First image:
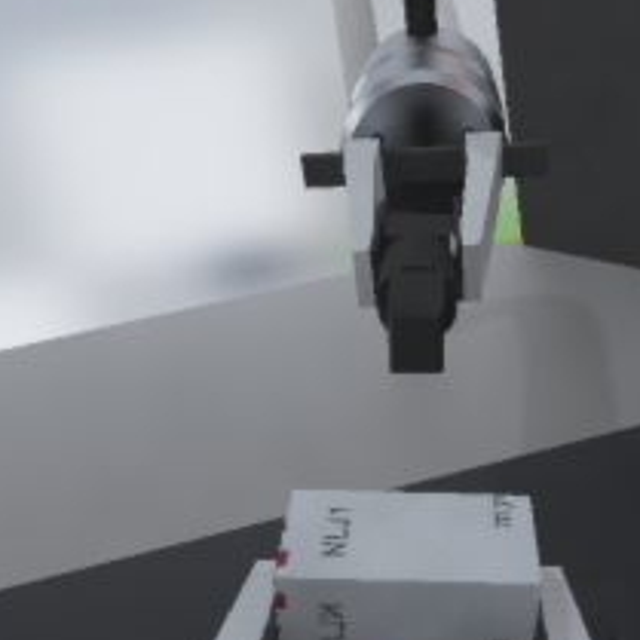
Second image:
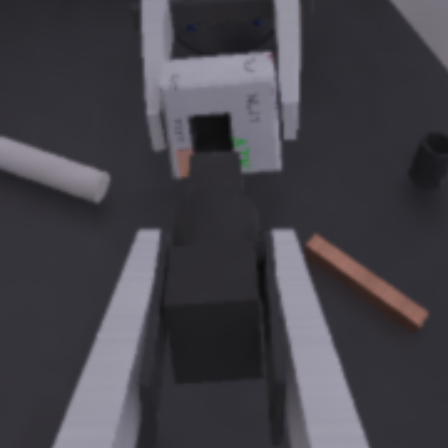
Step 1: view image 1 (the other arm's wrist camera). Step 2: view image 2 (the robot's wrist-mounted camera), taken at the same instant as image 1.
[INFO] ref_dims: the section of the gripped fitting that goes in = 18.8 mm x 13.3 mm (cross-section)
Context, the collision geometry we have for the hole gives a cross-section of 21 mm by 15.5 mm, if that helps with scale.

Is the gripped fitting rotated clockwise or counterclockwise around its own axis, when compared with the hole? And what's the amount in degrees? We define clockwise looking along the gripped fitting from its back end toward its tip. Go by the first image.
clockwise, 2 degrees
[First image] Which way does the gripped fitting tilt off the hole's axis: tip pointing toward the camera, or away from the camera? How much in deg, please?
0 degrees
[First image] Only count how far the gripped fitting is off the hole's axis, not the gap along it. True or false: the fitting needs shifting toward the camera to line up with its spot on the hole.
False
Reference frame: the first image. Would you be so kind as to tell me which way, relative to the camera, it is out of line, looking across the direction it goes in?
Toward the camera
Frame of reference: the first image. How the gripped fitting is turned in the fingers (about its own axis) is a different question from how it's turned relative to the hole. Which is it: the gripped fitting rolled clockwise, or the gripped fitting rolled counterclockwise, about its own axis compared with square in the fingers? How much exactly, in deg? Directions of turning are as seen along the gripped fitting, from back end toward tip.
counterclockwise, 4 degrees
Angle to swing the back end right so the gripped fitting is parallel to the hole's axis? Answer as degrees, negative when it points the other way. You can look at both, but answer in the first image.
0
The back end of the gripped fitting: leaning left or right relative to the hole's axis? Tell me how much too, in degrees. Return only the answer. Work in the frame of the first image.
0 degrees
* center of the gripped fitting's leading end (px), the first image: (415, 345)
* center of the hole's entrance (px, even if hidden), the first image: (431, 579)
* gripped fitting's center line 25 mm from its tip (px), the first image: (417, 297)
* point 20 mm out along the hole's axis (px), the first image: (432, 508)
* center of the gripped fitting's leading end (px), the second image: (217, 175)
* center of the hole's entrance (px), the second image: (211, 138)
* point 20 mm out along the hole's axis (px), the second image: (210, 170)
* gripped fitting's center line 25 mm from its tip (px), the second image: (216, 236)
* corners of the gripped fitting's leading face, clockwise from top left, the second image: (195, 153), (235, 150), (239, 197), (200, 199)
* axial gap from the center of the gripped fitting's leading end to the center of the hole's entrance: 53.3 mm
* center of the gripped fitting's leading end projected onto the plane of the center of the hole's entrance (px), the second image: (219, 87)
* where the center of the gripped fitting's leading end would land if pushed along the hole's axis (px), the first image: (407, 496)
